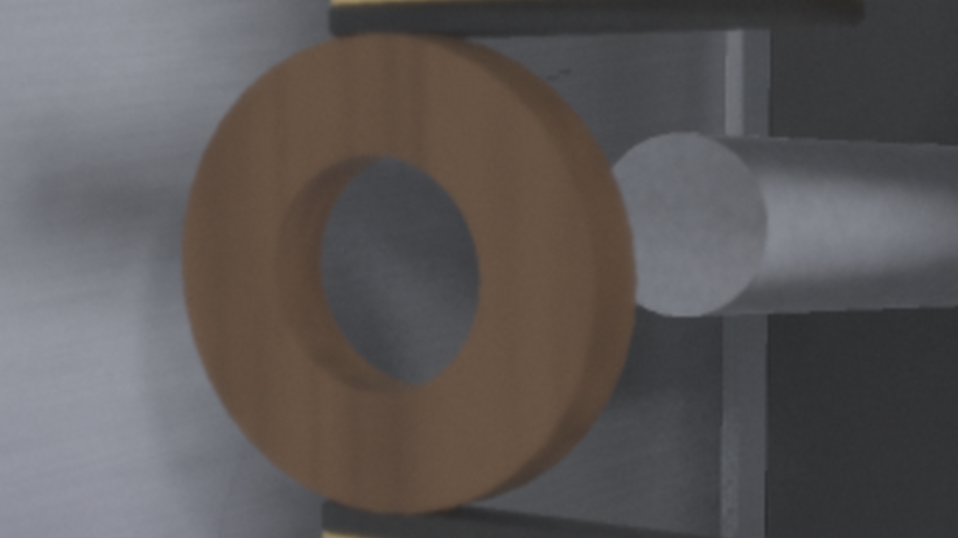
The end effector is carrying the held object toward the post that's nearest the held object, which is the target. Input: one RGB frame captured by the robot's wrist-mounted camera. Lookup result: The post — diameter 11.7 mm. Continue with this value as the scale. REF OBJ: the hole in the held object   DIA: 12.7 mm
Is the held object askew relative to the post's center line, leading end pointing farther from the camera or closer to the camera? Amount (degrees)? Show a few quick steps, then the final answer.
If it were straight, the held object would be seen about 34° from end-on
It's seen about 34° from end-on
Its tail end leans 34 - 34 = 0°
Final answer: 0°

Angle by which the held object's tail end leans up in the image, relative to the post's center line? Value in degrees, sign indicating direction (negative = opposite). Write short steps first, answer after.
Leading end at (419, 268)
10 mm back along its center line: (308, 281)
If it were straight, that would be at (306, 270)
The difference has a component of 11.0 px down in the image
At about 19.42 px/mm, that's 11.0 / 19.42 = 0.6 mm
Its tail end leans asin(0.6 / 10) = 3° that way, so its leading end points up in the image
Final answer: -3

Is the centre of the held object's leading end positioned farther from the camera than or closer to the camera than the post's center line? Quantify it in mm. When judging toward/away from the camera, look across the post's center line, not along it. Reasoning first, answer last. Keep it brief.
Leading end at (419, 268), post at (678, 224)
Gap along the axis ≈ 34.4 mm
Pushed straight on, it lands at (741, 263)
Its miss has a component of 61.6 px closer to the camera
Scale that way ≈ 15.11 px/mm
Offset = 61.6 / 15.11 = 4.1 mm
Final answer: 4.1 mm closer

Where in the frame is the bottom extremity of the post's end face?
(681, 316)

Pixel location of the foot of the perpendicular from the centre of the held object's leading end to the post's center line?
(354, 223)
